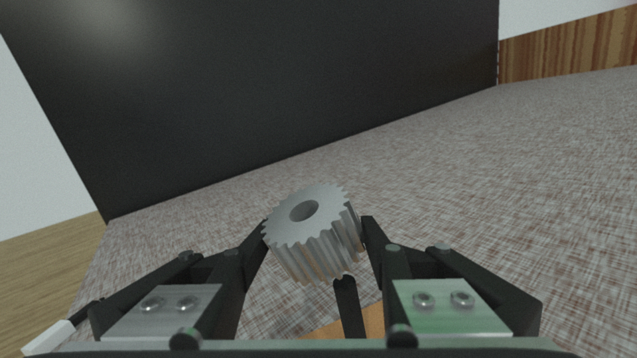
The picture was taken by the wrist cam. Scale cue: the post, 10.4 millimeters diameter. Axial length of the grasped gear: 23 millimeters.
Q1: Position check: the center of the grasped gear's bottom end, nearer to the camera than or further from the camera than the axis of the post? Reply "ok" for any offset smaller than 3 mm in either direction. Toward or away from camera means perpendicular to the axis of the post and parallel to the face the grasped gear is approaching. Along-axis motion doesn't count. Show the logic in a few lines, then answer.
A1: Bottom at [324, 248], post at [344, 282]
Gap along the axis ≈ 14.6 mm
Pushed straight on, it lands at [330, 273]
Its miss has a component of 11.6 px further from the camera
Scale that way ≈ 1.53 px/mm
Offset = 11.6 / 1.53 = 7.6 mm
Answer: Further
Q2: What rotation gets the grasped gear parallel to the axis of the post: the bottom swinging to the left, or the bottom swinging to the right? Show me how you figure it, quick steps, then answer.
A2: Bottom at [324, 248]
20 mm back along its center line: [306, 216]
If it were straight, that would be at [315, 209]
The difference has a component of 9.7 px to the left
At about 2.34 px/mm, that's 9.7 / 2.34 = 4.1 mm
Its tail end leans asin(4.1 / 20) = 12° that way, so its bottom points to the right
Answer: Left
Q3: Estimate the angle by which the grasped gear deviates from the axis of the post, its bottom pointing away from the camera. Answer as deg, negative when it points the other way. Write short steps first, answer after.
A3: Bottom at [324, 248]
20 mm back along its center line: [306, 216]
If it were straight, that would be at [315, 209]
The difference has a component of 3.1 px nearer to the camera
At about 1.03 px/mm, that's 3.1 / 1.03 = 3.0 mm
Its tail end leans asin(3.0 / 20) = 9° that way, so its bottom points further from the camera
Answer: +9
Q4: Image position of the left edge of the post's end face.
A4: [332, 285]
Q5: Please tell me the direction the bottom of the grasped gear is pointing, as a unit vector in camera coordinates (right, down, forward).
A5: [0.39, 0.81, 0.45]
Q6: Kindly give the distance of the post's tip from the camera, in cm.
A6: 11.8 cm
